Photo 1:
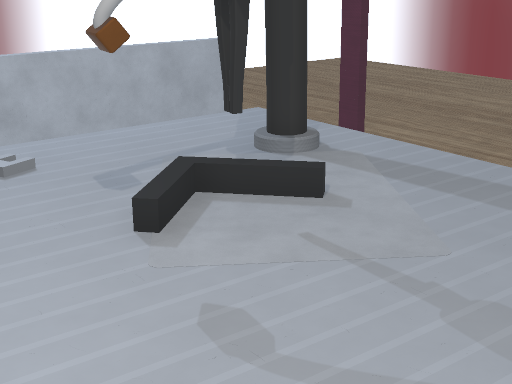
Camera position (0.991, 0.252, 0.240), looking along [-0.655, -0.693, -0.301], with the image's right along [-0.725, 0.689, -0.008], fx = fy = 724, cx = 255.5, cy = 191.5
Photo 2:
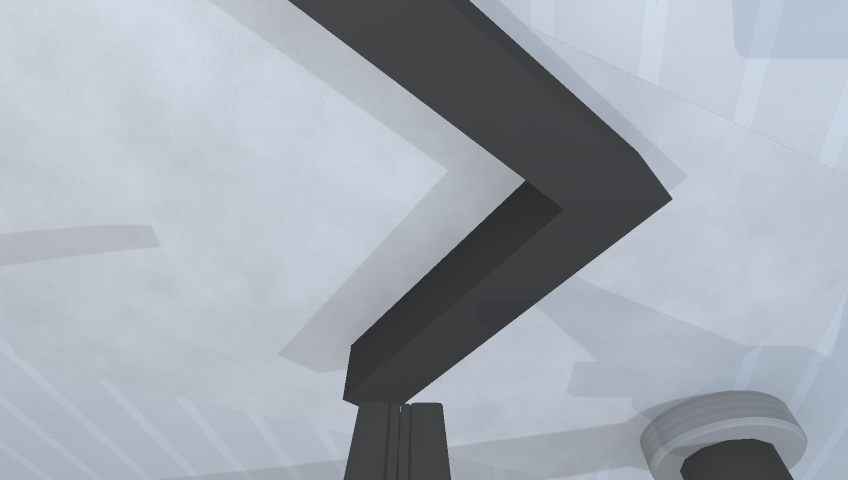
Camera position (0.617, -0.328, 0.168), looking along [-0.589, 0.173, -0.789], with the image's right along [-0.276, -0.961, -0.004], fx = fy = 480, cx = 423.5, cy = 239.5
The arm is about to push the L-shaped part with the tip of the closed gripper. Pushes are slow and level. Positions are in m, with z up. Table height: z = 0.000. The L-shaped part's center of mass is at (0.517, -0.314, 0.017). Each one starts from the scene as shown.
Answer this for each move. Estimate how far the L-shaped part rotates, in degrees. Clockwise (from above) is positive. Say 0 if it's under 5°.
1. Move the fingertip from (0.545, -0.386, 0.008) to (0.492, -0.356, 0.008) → 19
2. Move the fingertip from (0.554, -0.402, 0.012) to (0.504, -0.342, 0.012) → 17
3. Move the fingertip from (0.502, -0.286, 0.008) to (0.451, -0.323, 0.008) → -16
